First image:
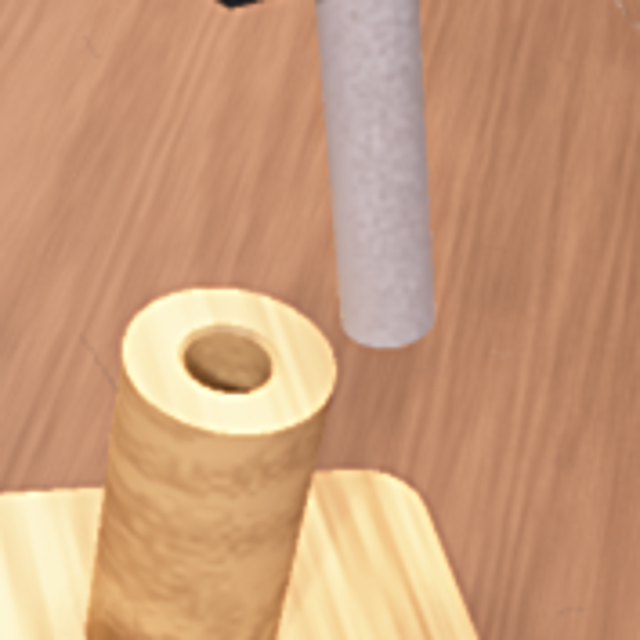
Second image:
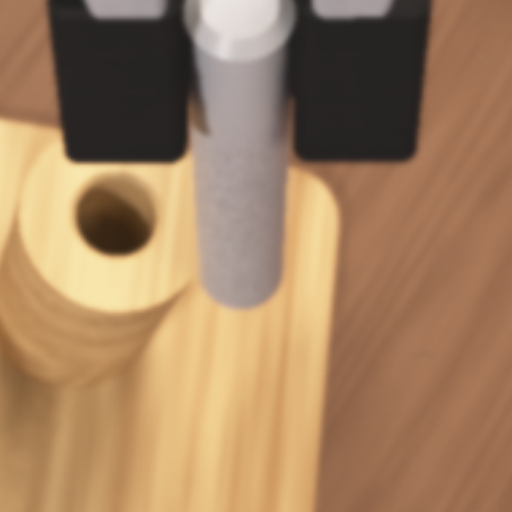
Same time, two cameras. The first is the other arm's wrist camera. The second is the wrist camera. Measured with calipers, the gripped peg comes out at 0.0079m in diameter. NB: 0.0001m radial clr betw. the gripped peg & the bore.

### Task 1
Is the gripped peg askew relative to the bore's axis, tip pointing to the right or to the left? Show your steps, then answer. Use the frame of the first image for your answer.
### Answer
Tip at (388, 328)
30 mm back along its center line: (368, 23)
If it were straight, that would be at (459, 35)
The difference has a component of 92.0 px to the left
At about 13.25 px/mm, that's 92.0 / 13.25 = 6.9 mm
Its rear end leans asin(6.9 / 30) = 13° that way, so its tip points to the right
Answer: Right
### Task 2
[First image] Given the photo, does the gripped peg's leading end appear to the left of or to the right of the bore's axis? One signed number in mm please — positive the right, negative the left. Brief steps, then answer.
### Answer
Tip at (388, 328), bore at (229, 358)
Gap along the axis ≈ 8.4 mm
Pushed straight in, it lands at (371, 400)
Its miss has a component of 147.6 px to the right
Scale that way ≈ 11.45 px/mm
Offset = 147.6 / 11.45 = 12.9 mm
Answer: 12.9
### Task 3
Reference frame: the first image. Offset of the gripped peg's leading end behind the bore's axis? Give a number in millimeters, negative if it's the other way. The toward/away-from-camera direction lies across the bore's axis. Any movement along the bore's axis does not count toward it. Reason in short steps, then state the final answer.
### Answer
The first image: tip at (388, 328), bore at (229, 358)
The second image: tip at (241, 274), bore at (117, 215)
Let g be the gap along the axis, d the offset away from the first image's camera, and s the offset to the right in the first image
s ≈ 12.9 mm
In the first image it looks 4.8 mm out along the axis: 0.74 g + 0.67 d - 0.03 s = 4.8
In the second image it looks 0.2 mm out along the axis: 0.31 g + 0.95 d - 0.07 s = 0.2
Solving: g = 8.5 mm, d = -1.6 mm
Answer: -1.6
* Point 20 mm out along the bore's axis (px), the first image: (261, 181)
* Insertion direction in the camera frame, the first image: [-0.07, 0.72, 0.69]
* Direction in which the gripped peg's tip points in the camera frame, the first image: [0.16, 0.76, 0.63]
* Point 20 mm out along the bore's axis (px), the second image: (148, 152)
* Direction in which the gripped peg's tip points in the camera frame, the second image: [0.00, 0.45, 0.89]
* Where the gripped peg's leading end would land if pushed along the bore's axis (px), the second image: (224, 296)
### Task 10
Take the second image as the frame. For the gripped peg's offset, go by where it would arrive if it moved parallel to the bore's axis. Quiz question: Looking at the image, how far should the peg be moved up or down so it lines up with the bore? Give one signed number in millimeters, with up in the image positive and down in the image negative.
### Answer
+7.5 mm
